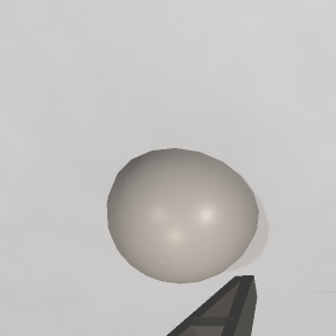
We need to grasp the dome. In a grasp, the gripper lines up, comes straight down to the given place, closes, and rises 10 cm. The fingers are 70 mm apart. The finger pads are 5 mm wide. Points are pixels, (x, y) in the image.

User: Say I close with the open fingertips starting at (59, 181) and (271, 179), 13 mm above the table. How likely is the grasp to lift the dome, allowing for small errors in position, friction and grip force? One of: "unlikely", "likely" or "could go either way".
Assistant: unlikely
